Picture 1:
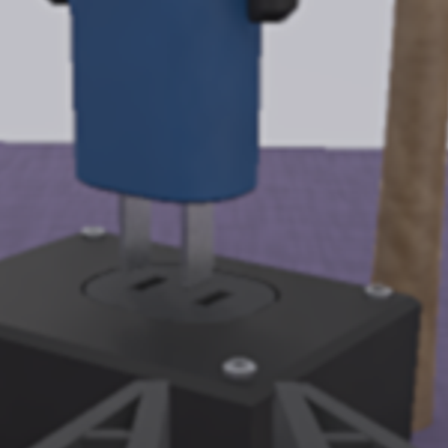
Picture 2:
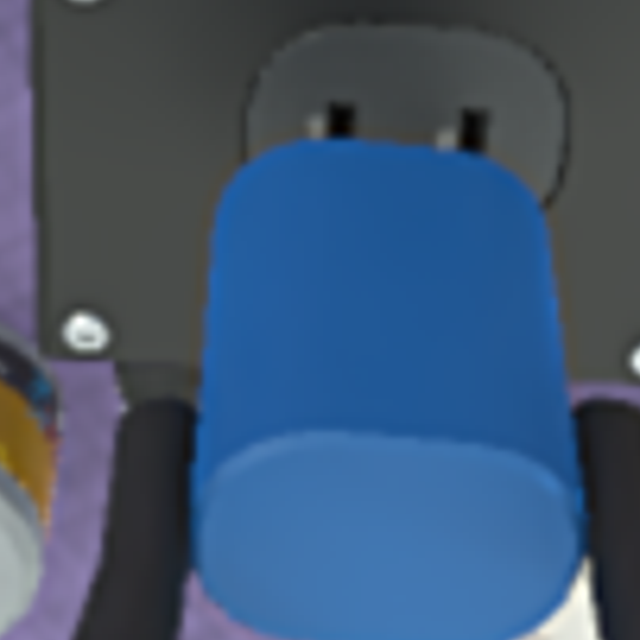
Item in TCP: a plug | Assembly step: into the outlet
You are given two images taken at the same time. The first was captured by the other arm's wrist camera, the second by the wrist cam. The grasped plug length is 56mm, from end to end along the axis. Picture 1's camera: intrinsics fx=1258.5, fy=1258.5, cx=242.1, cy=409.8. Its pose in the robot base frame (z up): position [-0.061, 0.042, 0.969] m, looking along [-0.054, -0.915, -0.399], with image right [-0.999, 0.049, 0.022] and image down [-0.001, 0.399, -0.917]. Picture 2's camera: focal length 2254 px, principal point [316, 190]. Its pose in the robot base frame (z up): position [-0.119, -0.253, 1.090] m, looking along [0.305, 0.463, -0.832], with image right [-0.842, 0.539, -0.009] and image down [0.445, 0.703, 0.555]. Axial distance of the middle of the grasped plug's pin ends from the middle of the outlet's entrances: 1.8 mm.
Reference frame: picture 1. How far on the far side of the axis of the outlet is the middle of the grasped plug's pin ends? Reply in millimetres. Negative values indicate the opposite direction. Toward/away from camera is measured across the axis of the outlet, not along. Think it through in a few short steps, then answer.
Picture 1: tip at [165, 276], outlet at [180, 290]
Picture 2: tip at [377, 148], outlet at [406, 139]
Let g be the gap along the axis, d the offset away from picture 1's camera, and s the offset to the right in picture 1
s ≈ -2.3 mm
In picture 1 it looks 2.2 mm out along the axis: 0.95 g + 0.31 d = 2.2
In picture 2 it looks 0.7 mm out along the axis: 0.54 g - 0.74 d - 0.41 s = 0.7
Solving: g = 1.8 mm, d = 1.6 mm
Answer: 1.6

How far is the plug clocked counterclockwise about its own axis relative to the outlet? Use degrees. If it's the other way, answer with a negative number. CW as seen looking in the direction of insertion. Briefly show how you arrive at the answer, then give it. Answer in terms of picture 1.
Across its tip, its midline runs from [132, 268] to [200, 285]
Matched to the outlet, that would run from [130, 268] to [202, 284]
So it's rolled about 3° clockwise
Answer: -3

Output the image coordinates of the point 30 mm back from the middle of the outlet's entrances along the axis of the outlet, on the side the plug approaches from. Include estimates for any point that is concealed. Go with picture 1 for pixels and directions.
[180, 101]

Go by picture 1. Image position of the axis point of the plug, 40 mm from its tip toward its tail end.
[165, 18]

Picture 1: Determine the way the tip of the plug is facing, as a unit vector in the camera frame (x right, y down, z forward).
[-0.02, 0.92, 0.40]

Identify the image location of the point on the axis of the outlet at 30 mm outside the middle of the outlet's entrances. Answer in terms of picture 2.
[414, 327]

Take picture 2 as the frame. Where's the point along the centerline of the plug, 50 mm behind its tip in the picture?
[386, 497]

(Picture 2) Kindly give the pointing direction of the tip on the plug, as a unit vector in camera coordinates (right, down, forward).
[0.01, -0.55, 0.83]

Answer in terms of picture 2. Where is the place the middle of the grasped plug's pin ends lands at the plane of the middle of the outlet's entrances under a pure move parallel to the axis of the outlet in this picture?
[377, 138]

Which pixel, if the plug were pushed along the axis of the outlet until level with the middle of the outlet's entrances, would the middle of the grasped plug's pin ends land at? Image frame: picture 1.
[165, 287]
